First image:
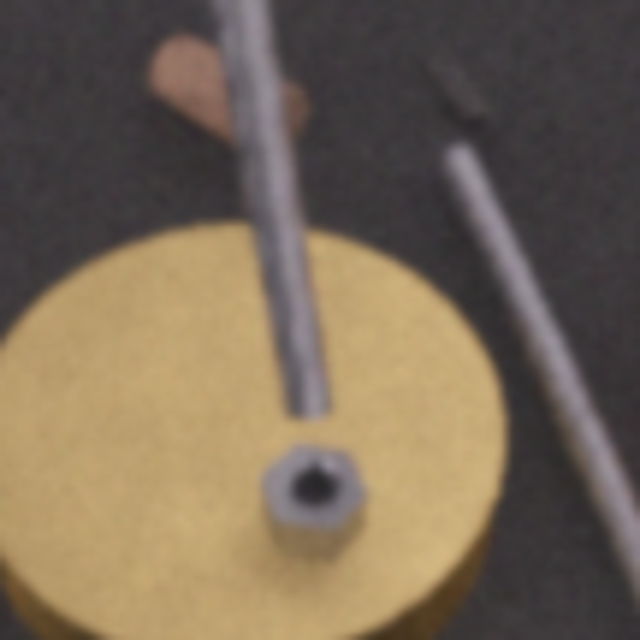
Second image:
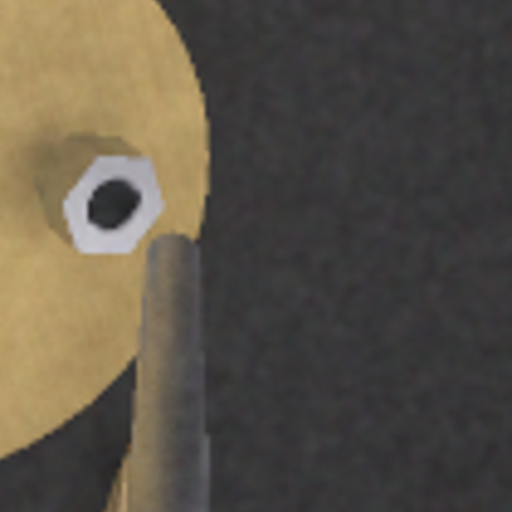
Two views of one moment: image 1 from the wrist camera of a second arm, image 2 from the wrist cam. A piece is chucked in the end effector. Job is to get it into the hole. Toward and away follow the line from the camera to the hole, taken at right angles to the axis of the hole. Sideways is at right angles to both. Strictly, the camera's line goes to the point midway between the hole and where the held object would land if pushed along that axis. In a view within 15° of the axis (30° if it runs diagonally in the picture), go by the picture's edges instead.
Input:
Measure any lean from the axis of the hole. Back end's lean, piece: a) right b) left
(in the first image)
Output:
b

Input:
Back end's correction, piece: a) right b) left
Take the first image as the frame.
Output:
a

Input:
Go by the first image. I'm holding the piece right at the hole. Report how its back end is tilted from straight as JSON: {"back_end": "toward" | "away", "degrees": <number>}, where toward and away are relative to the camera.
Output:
{"back_end": "away", "degrees": 29}

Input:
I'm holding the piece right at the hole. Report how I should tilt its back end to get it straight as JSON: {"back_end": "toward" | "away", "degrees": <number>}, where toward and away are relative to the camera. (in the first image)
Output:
{"back_end": "toward", "degrees": 29}
